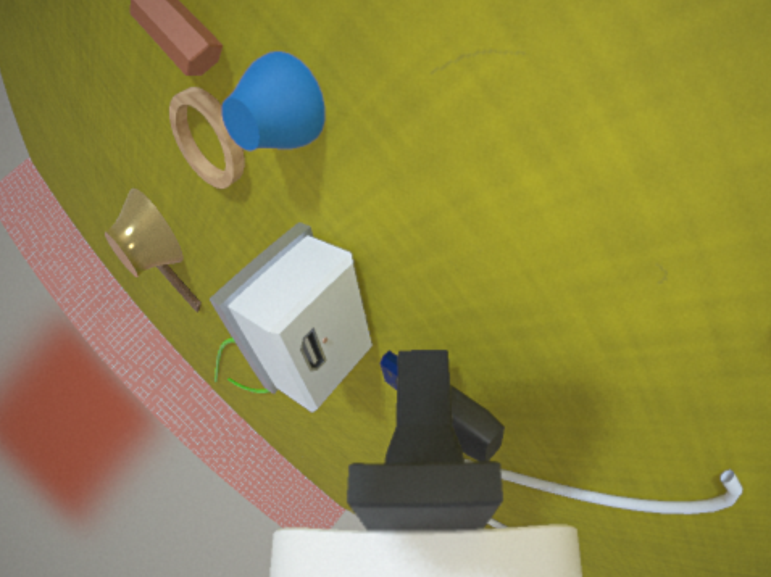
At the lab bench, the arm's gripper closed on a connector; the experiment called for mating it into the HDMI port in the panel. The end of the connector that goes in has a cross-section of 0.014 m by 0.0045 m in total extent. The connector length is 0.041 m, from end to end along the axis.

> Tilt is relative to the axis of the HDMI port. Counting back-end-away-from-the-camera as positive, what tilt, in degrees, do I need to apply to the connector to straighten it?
6 degrees

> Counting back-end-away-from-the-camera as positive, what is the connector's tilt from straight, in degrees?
-6 degrees

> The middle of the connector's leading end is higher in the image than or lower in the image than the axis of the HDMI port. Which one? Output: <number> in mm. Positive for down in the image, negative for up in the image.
-7.1

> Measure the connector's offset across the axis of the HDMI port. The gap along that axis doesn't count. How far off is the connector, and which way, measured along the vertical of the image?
7.1 mm toward the top

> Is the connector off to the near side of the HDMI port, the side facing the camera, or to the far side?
far

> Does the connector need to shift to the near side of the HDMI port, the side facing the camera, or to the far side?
near
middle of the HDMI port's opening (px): [312, 352]
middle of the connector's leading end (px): [387, 367]
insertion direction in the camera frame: [-0.83, -0.42, 0.36]
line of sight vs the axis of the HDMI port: 56°
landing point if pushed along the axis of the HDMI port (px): [348, 346]
